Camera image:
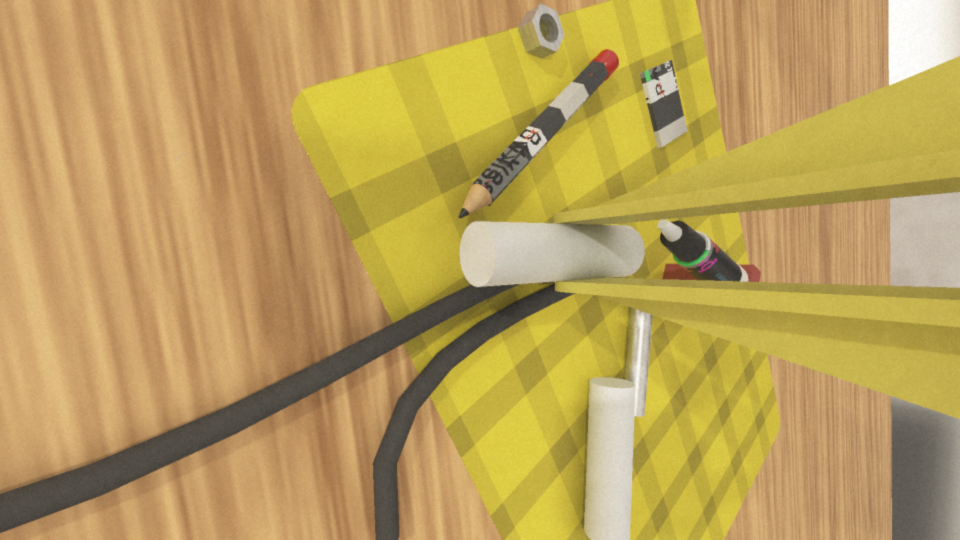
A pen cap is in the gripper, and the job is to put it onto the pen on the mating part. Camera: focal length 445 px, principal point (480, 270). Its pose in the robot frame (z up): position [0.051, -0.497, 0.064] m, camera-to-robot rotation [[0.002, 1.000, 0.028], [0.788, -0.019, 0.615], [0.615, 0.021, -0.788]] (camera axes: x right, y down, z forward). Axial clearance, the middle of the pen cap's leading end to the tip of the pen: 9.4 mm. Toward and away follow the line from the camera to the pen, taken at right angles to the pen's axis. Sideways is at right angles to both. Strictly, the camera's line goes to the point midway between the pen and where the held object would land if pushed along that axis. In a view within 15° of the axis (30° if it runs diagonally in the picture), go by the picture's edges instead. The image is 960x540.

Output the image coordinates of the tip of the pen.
(662, 224)
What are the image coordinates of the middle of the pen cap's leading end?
(623, 250)
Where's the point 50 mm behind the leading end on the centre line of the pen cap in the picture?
(495, 253)
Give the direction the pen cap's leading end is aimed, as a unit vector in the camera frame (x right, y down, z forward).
[0.83, -0.04, 0.56]
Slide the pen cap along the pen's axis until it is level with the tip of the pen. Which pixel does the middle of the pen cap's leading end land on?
(638, 262)
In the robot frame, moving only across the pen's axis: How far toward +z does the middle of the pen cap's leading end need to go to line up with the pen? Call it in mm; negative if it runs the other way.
5.3
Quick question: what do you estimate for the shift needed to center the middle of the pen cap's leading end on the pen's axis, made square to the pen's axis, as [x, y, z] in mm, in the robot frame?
[-12.4, 5.1, 5.3]
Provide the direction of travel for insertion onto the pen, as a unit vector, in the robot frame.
[0.38, 0.92, 0.00]
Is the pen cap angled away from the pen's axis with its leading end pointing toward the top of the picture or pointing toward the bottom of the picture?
up
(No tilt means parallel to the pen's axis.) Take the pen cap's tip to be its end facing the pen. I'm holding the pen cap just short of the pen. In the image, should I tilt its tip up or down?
Down
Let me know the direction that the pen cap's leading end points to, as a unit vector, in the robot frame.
[-0.02, 1.00, 0.07]
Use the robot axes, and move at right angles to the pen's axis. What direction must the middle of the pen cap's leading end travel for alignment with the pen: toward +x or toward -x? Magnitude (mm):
-x, 12.4 mm
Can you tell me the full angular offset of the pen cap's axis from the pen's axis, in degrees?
24 degrees
